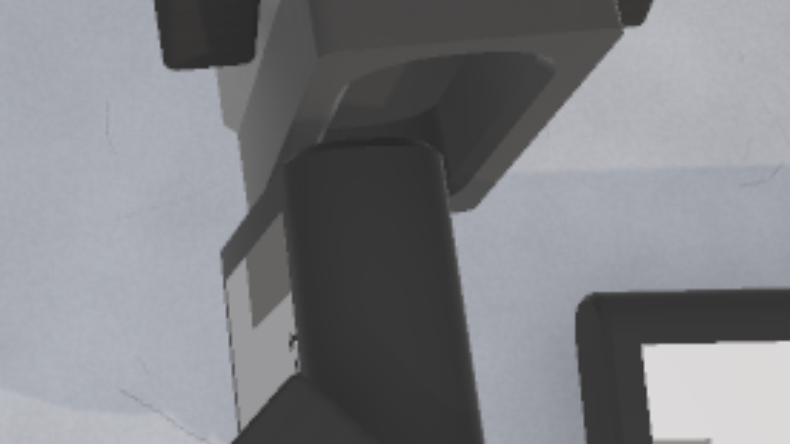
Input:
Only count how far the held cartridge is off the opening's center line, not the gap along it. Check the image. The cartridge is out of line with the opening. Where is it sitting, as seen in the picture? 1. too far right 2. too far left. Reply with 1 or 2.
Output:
2
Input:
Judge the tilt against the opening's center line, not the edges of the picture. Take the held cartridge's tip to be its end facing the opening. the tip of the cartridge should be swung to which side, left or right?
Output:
left
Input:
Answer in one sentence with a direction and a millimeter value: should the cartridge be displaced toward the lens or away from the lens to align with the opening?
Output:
It should be displaced 9.7 mm toward the lens.
